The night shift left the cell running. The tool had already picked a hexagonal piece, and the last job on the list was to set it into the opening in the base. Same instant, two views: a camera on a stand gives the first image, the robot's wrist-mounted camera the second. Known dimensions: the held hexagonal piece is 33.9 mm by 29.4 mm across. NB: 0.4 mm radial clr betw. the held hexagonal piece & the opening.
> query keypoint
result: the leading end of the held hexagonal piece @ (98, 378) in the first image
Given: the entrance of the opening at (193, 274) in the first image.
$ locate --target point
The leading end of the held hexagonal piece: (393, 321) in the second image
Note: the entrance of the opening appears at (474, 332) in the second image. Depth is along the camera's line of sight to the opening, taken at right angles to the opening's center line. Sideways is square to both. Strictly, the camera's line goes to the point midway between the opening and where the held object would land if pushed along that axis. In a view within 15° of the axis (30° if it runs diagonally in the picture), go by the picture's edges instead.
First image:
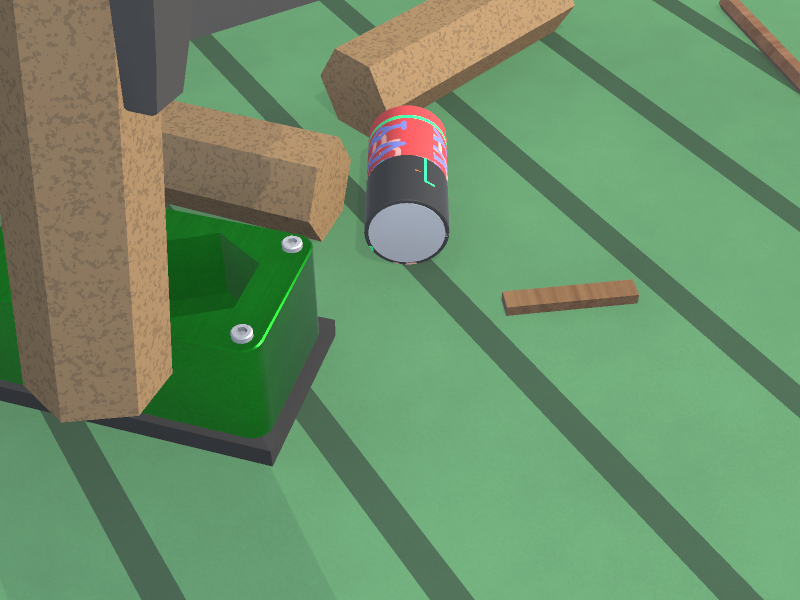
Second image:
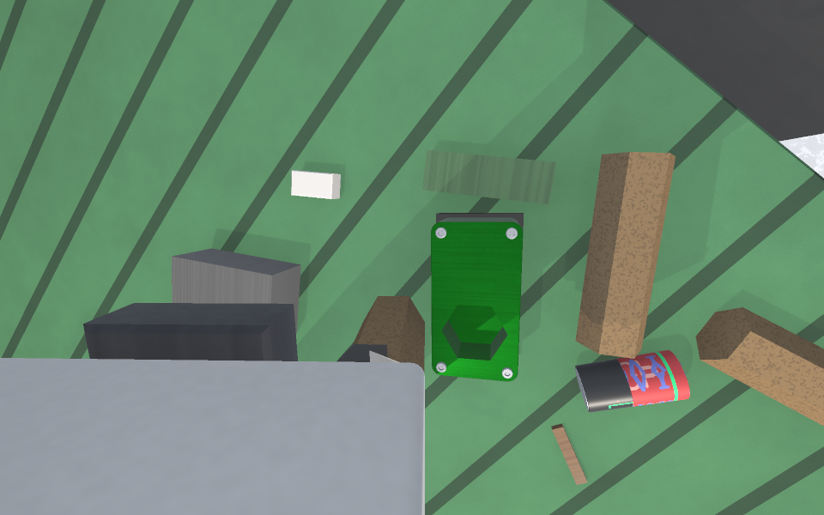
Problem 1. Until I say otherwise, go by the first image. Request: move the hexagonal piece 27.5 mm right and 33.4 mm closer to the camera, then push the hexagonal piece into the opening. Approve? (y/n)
No. That move goes the wrong way. Tilt the hexagonal piece's back end 7 degrees left and 8 degrees closer to the camera, pivoting on its leading end. Shift the hexagonal piece 27.5 mm right and 33.4 mm farther from the camera. Then guide it straight in.
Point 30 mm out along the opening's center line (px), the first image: (178, 182)
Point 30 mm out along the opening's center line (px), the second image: (470, 357)
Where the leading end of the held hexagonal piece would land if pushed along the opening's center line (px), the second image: (395, 320)
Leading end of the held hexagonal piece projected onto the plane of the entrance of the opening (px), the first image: (101, 387)
